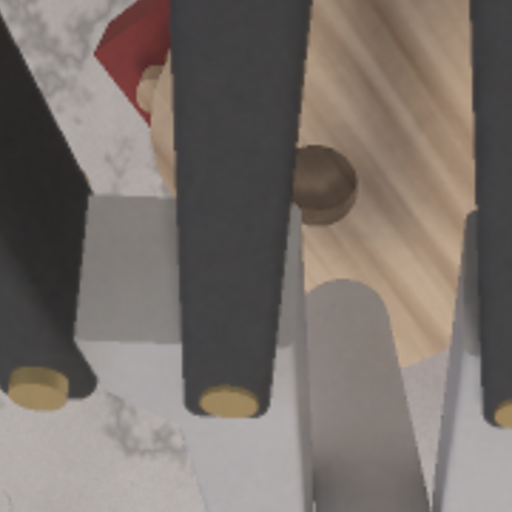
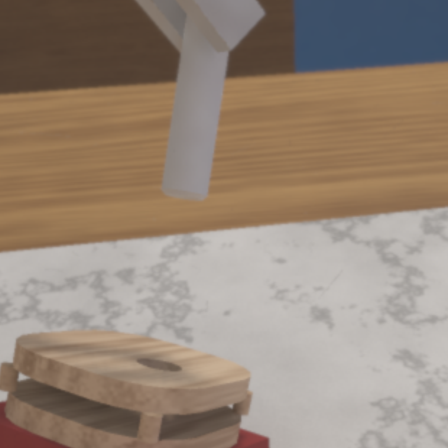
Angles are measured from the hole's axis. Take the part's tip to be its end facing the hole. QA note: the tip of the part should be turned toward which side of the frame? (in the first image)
Right
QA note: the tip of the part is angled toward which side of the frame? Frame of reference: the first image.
Left
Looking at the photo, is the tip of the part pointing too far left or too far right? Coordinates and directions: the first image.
It's pointing too far left.
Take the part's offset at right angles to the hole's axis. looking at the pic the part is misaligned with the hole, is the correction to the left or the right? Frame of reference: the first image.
to the left
